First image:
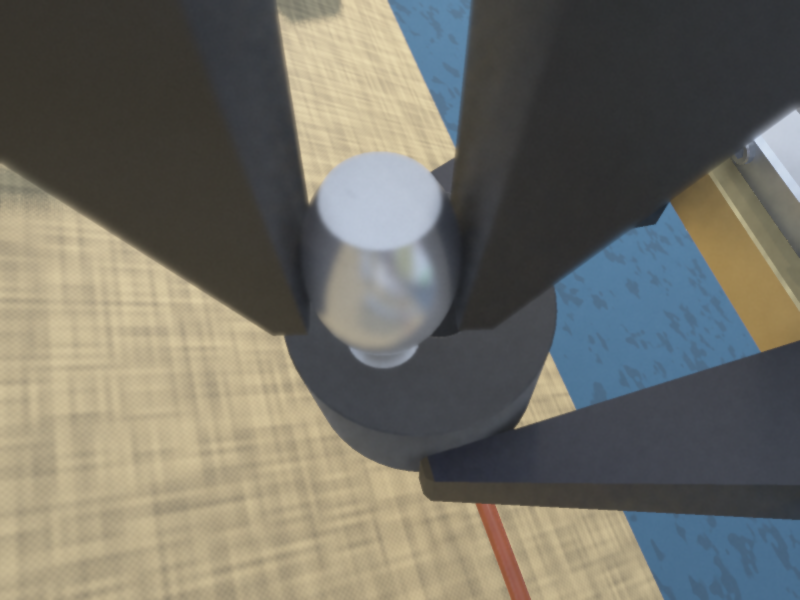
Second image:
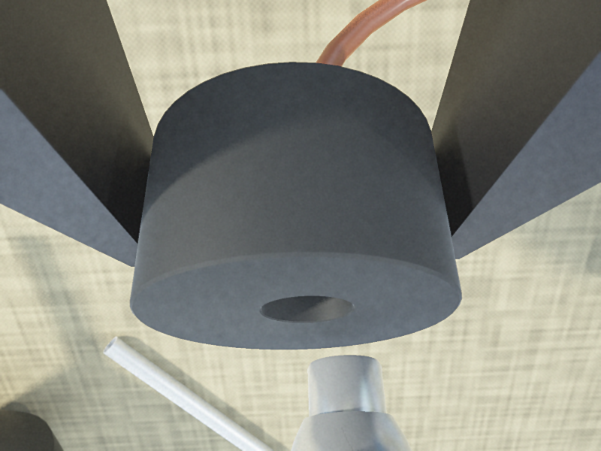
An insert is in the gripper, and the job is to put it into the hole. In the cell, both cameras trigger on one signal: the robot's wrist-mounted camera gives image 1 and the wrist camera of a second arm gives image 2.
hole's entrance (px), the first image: (439, 301)
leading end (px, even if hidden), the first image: (383, 335)
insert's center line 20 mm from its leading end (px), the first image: (381, 258)
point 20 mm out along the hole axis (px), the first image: (437, 227)
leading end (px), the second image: (344, 364)
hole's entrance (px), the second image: (307, 310)
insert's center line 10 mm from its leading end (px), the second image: (349, 443)
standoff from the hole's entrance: 0.0050 m
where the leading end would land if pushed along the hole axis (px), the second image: (341, 328)
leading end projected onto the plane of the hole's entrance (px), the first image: (386, 349)
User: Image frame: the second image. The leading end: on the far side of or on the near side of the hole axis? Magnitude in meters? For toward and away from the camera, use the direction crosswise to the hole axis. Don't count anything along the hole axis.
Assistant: 0.0100 m to the far side
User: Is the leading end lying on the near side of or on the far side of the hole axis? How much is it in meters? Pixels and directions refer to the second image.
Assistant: 0.0100 m to the far side
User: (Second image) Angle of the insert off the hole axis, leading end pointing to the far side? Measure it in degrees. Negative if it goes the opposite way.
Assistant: 5
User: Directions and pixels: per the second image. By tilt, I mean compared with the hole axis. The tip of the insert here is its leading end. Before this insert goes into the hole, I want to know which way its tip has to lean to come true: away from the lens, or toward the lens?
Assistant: Toward the lens
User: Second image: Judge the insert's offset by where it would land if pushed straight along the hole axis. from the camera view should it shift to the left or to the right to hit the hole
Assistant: to the left
